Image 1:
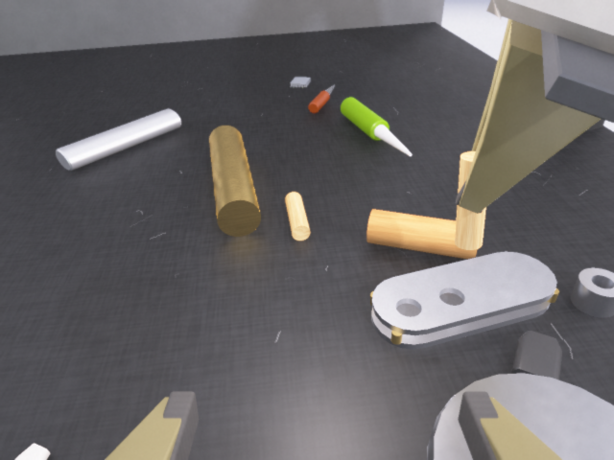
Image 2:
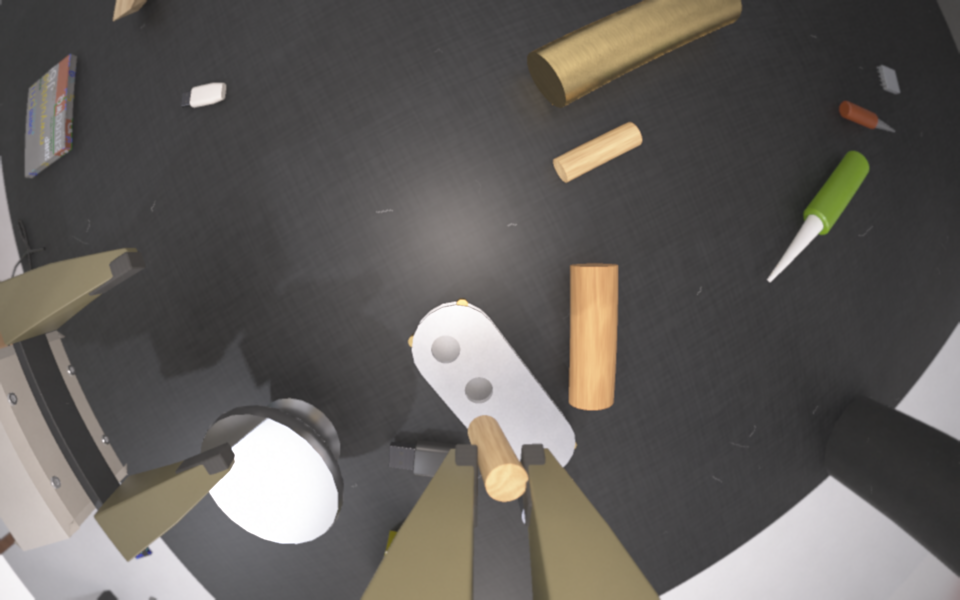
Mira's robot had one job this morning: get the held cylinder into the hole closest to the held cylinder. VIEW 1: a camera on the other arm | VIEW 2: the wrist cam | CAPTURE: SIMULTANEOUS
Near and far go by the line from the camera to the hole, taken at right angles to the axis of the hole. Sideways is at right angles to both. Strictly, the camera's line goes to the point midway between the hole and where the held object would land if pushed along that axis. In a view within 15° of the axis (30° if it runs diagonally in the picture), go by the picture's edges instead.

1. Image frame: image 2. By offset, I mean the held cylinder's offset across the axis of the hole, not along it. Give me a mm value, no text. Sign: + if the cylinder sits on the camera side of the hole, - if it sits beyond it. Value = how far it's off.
-2
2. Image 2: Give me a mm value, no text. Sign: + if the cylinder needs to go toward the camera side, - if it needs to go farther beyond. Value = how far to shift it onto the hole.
2
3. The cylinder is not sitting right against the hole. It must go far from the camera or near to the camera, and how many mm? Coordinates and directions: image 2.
Near to the camera, by 2 mm.
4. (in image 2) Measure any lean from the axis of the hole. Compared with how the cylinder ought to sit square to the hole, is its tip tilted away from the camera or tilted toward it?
Away from the camera
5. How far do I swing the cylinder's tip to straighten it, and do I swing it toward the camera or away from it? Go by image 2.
5°, toward the camera
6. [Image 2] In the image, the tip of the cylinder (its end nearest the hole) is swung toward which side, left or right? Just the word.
left
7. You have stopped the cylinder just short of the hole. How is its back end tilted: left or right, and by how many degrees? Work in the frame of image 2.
Right, 6°
